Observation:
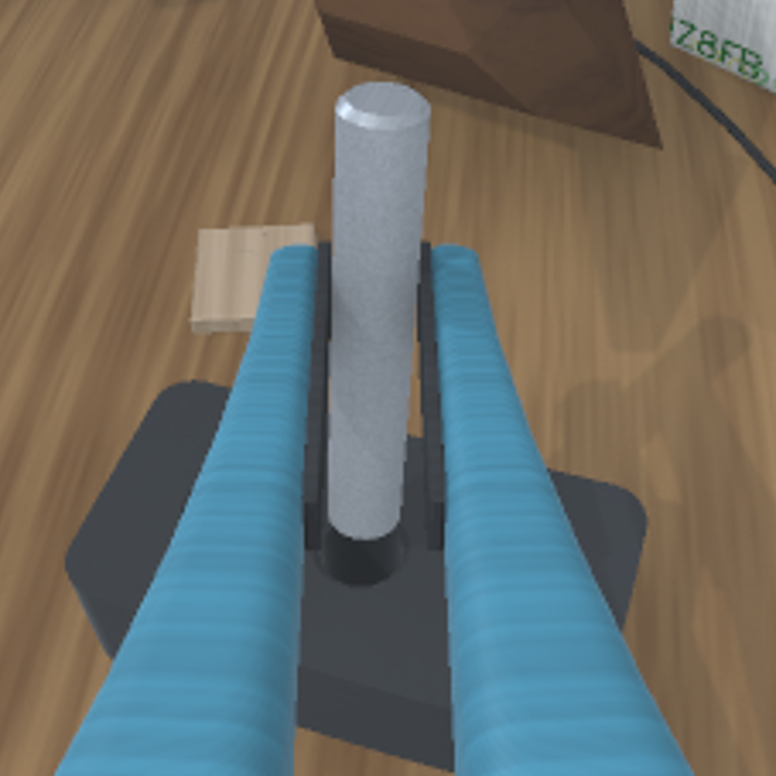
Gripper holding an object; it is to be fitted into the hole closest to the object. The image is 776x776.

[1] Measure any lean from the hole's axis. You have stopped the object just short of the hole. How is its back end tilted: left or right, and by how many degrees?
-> Right, 4°
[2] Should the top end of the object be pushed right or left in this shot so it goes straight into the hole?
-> Left.
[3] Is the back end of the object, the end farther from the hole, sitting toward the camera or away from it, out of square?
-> Away from it
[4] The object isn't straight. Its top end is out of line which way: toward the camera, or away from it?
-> away
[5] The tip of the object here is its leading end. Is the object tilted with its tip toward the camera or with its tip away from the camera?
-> It's tilted 9° with its tip toward the camera.
